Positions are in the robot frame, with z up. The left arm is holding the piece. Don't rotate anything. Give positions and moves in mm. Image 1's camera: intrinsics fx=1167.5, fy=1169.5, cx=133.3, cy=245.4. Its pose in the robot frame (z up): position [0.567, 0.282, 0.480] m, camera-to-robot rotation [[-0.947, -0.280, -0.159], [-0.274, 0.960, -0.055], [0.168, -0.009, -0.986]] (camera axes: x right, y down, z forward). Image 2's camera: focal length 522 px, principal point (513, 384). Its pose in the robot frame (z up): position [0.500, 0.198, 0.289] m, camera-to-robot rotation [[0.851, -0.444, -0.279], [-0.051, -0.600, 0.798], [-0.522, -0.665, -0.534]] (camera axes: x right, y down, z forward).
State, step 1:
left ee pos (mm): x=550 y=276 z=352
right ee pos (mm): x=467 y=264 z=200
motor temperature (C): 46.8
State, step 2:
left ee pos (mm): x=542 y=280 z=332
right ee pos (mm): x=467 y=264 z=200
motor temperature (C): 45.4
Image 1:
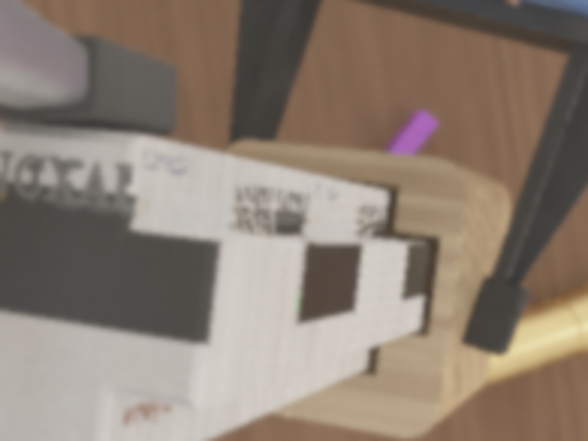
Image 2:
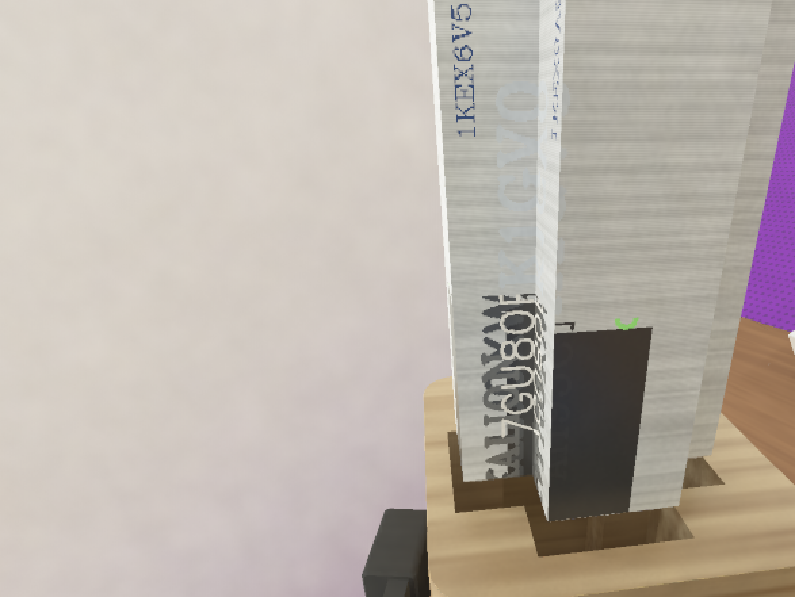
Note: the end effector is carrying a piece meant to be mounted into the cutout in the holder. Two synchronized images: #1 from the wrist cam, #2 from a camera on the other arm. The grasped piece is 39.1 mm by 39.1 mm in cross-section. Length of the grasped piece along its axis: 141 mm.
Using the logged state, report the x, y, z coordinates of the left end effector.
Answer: x=542 y=280 z=332

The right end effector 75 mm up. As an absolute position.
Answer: x=467 y=264 z=275
